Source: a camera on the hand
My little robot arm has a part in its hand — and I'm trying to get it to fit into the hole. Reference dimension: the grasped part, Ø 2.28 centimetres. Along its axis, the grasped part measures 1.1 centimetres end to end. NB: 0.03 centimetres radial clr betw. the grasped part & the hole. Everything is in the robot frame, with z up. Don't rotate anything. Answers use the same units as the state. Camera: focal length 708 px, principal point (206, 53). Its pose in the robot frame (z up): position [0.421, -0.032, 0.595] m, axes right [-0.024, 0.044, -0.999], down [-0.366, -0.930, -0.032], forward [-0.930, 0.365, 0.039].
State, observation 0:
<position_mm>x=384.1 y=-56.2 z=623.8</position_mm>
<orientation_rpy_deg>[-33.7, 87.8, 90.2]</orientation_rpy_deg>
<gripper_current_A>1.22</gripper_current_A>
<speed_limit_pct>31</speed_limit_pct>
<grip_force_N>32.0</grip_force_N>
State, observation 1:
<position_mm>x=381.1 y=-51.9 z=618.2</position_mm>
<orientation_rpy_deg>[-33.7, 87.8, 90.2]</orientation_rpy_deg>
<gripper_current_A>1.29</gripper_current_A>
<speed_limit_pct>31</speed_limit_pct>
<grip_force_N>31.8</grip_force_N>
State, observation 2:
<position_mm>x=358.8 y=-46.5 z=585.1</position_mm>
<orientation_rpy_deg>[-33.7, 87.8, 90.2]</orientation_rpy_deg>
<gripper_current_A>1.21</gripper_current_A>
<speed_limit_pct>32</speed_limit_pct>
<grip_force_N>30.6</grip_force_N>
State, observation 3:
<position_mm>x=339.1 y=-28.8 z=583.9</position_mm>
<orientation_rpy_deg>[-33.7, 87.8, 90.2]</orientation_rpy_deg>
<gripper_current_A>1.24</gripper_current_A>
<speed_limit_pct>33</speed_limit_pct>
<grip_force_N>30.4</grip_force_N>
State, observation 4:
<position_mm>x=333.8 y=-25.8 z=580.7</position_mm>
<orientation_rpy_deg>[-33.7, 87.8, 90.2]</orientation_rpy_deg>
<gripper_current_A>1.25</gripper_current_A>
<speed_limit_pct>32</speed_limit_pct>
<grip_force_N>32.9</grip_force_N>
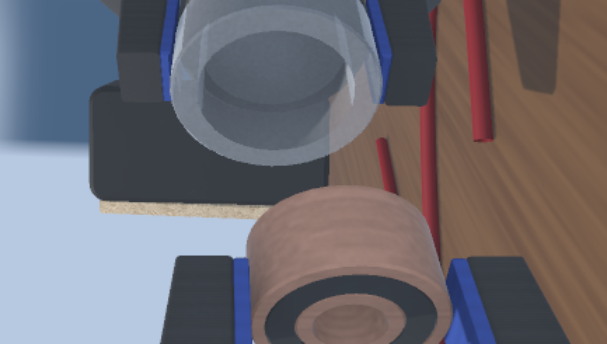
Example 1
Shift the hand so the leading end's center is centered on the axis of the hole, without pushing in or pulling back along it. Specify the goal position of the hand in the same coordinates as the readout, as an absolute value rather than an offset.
x=337.2 y=-23.8 z=587.9
